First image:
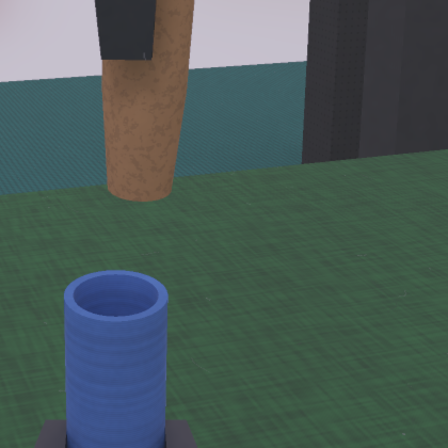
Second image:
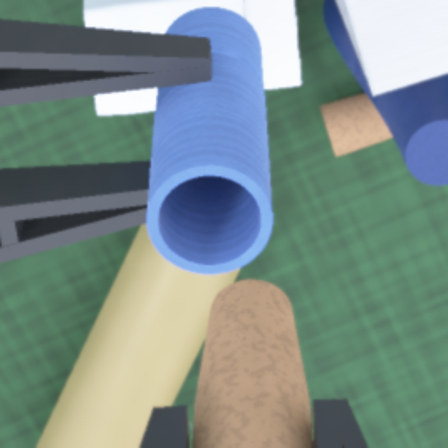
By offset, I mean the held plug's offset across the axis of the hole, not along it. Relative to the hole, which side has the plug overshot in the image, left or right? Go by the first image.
Right

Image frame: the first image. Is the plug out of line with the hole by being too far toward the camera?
No

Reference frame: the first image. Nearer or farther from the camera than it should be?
farther

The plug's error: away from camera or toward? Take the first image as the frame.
Away from the camera.

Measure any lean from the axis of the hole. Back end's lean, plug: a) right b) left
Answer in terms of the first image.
a

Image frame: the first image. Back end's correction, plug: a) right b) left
b

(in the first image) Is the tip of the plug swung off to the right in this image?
No.
